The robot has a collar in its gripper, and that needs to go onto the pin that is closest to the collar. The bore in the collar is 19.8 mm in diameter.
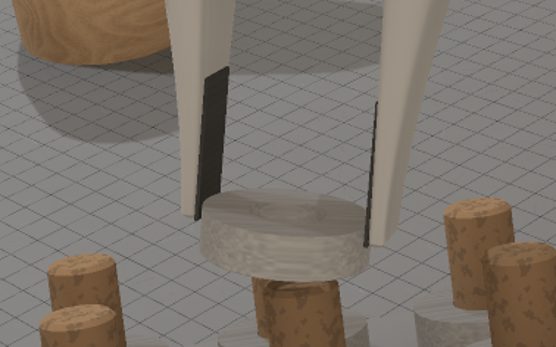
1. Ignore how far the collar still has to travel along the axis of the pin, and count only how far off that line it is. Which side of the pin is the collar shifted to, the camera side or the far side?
The camera side, 3.1 mm.
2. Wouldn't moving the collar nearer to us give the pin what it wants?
No
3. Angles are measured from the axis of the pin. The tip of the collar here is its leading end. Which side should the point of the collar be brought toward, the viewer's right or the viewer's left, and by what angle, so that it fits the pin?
The viewer's right, 11°
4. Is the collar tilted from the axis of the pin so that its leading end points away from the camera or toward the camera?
Away
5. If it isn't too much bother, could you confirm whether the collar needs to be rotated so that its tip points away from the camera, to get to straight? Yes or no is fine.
No
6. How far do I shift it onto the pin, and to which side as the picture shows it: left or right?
3.0 mm to the right
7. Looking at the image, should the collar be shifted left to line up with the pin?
No
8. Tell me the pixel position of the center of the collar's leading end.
(284, 255)
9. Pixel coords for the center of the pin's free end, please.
(299, 281)
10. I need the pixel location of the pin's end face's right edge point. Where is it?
(332, 277)
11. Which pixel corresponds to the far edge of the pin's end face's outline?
(298, 273)
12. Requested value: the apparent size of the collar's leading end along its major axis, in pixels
170 px
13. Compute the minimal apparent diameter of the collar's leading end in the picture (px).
51 px
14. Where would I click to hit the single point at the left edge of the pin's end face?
(267, 285)
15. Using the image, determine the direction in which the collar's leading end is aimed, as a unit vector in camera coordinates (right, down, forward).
[-0.08, 0.99, 0.12]
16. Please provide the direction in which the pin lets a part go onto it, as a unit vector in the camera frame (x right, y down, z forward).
[0.12, 0.99, 0.06]
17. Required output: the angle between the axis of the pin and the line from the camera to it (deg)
75°
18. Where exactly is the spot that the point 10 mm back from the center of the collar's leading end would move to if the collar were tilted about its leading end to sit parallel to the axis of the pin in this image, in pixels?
(279, 215)
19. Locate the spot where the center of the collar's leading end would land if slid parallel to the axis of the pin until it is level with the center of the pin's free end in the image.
(288, 286)
